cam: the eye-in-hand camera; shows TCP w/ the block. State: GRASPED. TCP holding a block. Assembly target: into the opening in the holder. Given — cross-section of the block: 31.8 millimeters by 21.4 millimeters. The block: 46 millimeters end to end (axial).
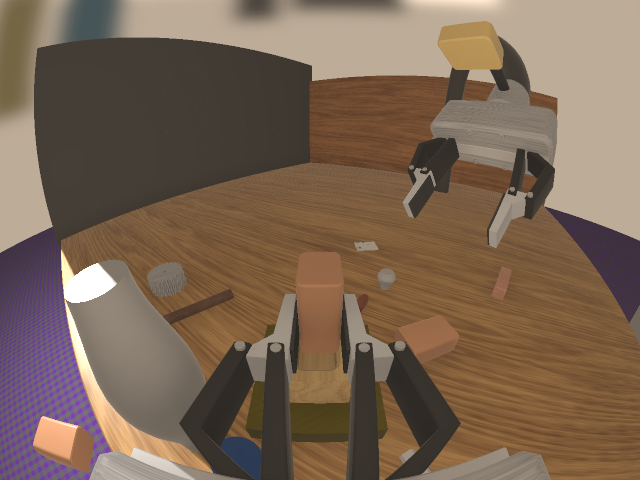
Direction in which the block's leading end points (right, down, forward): [0.01, 0.91, 0.42]
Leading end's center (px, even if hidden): [320, 333]
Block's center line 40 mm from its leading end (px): [319, 277]
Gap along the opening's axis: 11.0 mm
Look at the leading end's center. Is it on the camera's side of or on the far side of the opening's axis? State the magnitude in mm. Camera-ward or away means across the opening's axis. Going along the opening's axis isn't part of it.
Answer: Far side, 0.6 mm
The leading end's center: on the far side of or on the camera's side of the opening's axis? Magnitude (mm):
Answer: Far side, 0.6 mm
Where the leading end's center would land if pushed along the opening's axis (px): [320, 345]
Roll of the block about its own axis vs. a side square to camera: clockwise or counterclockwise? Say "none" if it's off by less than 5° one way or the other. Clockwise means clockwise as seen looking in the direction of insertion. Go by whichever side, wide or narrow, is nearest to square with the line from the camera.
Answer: none
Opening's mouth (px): [316, 346]
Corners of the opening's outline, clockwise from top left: [298, 326], [334, 326], [337, 368], [295, 367]
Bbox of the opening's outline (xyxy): [295, 326, 337, 368]
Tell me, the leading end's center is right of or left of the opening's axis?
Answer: Right
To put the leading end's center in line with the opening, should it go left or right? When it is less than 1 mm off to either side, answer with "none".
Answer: Left
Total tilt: 0°
